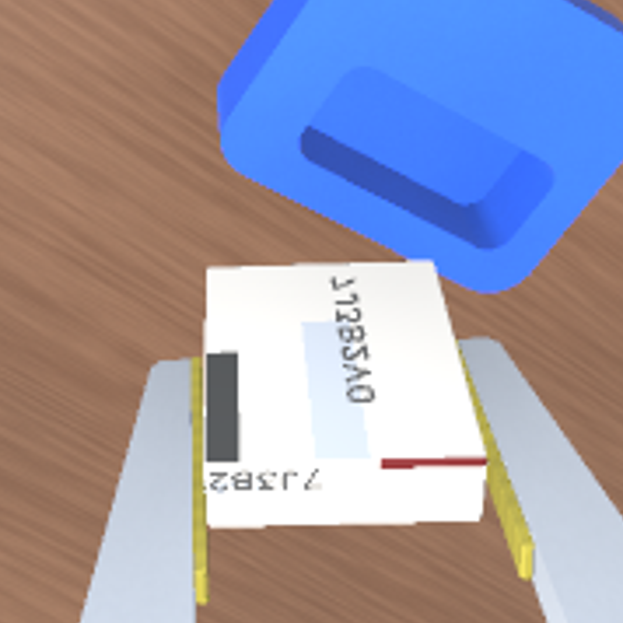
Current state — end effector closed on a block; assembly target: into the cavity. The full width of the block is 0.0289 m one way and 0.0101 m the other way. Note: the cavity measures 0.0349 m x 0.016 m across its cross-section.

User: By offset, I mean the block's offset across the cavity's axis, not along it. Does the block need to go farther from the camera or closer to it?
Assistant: Closer to the camera, by 8 mm.
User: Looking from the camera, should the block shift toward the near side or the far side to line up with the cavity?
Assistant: Near side
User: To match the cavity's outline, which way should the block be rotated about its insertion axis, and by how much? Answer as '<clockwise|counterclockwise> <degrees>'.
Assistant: clockwise 35
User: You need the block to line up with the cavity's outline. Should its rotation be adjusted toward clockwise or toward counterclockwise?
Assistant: It should be adjusted toward clockwise.
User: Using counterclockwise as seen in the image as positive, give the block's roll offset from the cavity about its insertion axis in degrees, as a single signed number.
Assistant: 35
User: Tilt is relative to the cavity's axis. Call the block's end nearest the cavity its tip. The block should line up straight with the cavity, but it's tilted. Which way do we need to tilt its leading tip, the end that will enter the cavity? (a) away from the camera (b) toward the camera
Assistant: a
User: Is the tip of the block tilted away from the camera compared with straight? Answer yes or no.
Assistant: no
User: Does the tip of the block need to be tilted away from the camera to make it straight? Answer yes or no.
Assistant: yes
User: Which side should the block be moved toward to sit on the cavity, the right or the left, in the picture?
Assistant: right
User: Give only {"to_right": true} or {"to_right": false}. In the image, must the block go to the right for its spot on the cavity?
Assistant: {"to_right": true}
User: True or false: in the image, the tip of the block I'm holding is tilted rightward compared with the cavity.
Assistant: True
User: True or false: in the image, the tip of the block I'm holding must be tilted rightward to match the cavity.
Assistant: False
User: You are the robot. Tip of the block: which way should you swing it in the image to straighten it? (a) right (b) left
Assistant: b
